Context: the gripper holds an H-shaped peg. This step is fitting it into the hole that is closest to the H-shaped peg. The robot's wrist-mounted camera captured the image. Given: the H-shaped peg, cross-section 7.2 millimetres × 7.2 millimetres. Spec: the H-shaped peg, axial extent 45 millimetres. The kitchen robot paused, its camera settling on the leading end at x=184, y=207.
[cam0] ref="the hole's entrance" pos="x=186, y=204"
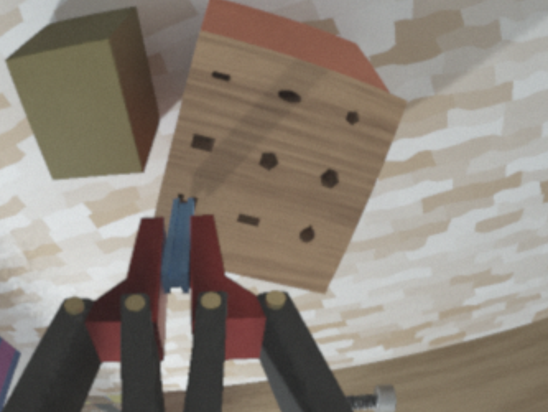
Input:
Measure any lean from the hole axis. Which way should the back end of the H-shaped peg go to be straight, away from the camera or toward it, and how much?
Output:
Toward the camera, 4 degrees.

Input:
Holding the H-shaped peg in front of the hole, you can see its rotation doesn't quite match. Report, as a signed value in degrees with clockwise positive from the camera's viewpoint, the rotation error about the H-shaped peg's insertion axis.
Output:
-17 degrees

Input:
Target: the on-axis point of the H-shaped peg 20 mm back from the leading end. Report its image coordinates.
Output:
x=180, y=235

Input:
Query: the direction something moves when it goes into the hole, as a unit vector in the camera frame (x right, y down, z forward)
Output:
[0.03, -0.48, 0.88]

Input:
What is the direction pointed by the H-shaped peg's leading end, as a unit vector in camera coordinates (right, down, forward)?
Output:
[0.04, -0.53, 0.85]

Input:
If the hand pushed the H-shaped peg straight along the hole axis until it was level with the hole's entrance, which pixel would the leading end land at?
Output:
x=184, y=204

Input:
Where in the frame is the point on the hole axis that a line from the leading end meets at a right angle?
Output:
x=185, y=206

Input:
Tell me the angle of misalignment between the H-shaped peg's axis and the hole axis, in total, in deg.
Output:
4
